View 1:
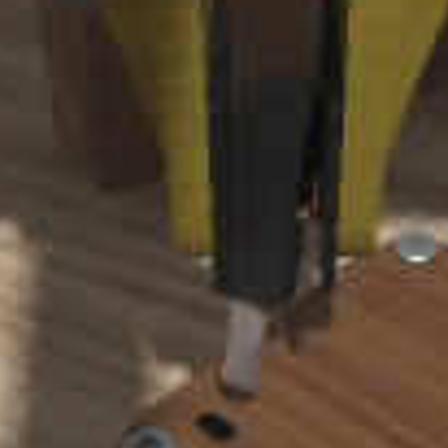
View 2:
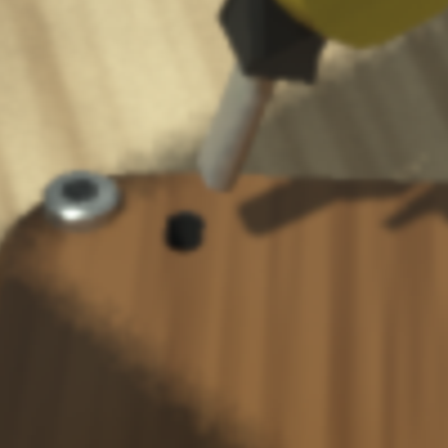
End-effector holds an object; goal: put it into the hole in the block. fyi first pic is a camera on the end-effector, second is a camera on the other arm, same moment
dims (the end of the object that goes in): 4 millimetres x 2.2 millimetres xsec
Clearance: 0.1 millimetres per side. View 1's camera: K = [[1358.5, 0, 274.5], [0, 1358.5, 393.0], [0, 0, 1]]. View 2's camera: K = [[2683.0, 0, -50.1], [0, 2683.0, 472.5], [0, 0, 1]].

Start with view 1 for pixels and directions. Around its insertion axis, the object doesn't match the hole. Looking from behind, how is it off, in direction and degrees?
Counter-clockwise by 18°
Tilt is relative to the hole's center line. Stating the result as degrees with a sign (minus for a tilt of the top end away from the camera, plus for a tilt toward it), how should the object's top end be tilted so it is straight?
+15°
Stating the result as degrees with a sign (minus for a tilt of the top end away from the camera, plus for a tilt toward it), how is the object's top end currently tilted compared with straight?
-15°
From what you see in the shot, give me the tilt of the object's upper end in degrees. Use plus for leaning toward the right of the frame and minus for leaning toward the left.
9°
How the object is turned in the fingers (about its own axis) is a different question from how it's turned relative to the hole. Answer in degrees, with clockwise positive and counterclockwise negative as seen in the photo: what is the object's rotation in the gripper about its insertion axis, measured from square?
+24°
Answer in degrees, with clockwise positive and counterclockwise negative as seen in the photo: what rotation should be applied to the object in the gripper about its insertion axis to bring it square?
-24°
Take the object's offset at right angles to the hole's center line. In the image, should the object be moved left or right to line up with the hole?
Left
